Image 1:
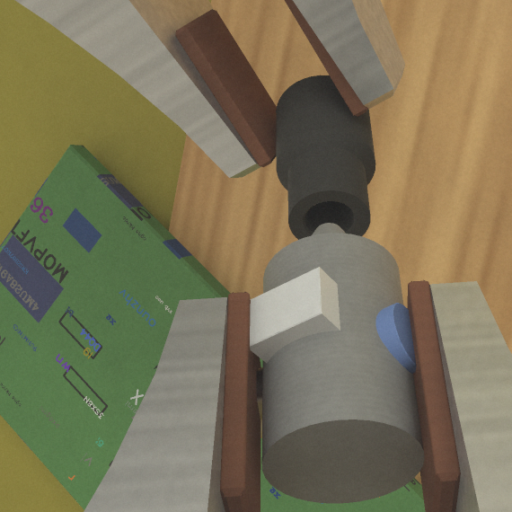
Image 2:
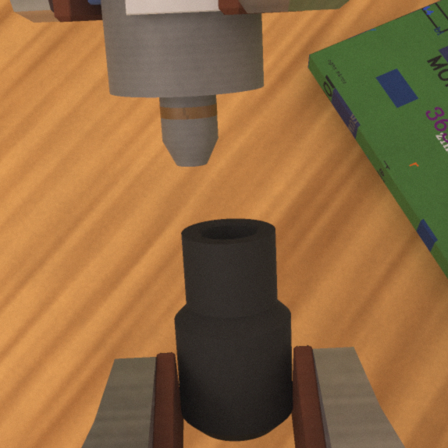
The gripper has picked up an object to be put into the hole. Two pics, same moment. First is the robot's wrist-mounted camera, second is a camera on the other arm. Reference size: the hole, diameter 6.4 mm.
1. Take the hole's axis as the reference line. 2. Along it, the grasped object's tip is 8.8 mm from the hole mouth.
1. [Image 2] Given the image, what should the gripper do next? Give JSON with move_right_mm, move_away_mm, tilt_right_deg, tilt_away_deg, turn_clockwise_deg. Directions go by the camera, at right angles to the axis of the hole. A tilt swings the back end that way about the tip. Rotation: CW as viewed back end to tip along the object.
{"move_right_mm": 3.4, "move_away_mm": 6.0, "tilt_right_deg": 0, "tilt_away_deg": 0, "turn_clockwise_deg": 0}
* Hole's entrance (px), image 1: (329, 220)
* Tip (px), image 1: (328, 232)
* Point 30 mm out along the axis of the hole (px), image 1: (343, 423)
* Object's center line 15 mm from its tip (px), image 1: (335, 336)
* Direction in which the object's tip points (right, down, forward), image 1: [-0.07, -0.71, 0.70]
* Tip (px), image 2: (191, 163)
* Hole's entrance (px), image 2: (228, 230)
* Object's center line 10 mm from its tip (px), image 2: (185, 60)
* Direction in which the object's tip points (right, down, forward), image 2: [0.04, 0.94, 0.33]
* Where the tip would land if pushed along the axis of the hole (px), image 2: (197, 247)
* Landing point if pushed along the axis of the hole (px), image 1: (325, 180)
